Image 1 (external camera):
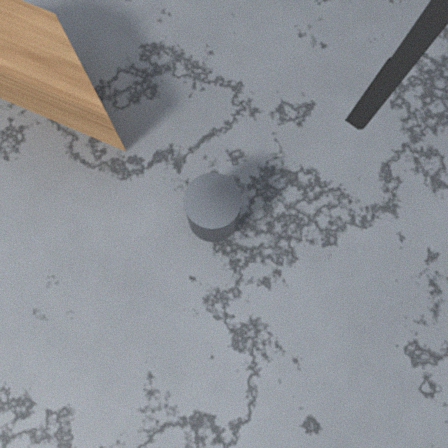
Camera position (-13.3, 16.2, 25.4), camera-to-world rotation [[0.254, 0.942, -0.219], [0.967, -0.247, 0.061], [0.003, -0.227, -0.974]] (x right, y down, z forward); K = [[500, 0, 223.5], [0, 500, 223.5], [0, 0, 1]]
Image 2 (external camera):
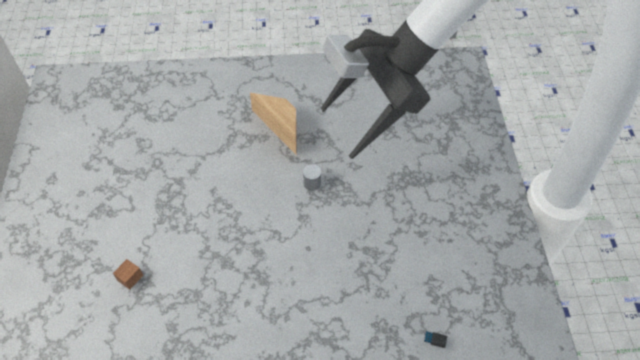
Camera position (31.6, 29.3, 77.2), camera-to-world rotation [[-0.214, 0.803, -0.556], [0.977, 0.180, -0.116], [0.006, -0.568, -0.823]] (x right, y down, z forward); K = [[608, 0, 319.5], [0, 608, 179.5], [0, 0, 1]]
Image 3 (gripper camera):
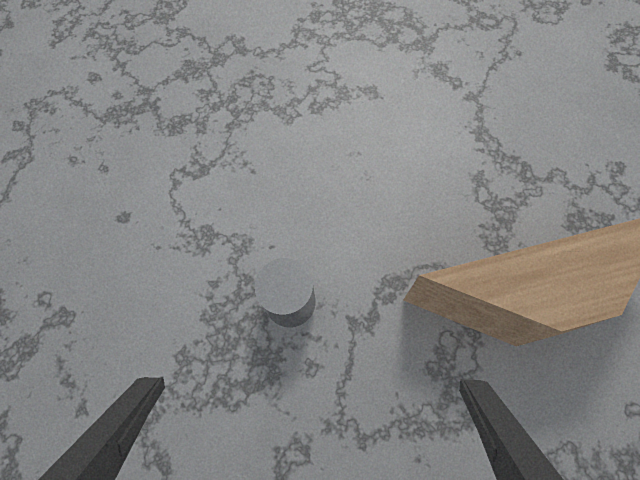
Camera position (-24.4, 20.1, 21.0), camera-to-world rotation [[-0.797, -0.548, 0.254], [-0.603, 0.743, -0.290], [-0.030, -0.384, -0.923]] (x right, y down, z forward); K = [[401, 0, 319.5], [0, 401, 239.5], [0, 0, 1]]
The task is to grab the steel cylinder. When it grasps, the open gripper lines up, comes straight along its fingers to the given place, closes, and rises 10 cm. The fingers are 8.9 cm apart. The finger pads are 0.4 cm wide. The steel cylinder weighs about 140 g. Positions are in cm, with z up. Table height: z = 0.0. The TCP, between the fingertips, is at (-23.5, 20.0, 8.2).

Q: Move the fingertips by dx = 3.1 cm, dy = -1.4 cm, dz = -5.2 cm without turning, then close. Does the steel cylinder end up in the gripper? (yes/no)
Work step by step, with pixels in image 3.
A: Open fingertips: (182, 319) and (379, 320)
Their height above the table: 3.0 cm
Way in: clear.
Between the pads: nothing. They close 0.1 cm to the side of it.
Answer: no

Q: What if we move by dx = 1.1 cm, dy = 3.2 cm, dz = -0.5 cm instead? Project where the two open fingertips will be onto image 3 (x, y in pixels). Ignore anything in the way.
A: (68, 449) and (367, 454)

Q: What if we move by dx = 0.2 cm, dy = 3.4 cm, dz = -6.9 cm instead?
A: (166, 453) and (369, 456)

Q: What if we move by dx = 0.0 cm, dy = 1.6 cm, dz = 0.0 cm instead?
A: (125, 427) and (431, 431)

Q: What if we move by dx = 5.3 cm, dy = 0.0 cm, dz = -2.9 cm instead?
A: (100, 302) and (320, 302)

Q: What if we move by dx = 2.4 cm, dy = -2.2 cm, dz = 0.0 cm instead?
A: (162, 281) and (429, 282)

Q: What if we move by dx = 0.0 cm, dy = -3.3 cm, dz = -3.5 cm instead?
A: (254, 319) and (475, 320)

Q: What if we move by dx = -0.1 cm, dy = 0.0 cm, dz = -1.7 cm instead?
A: (185, 386) and (447, 389)
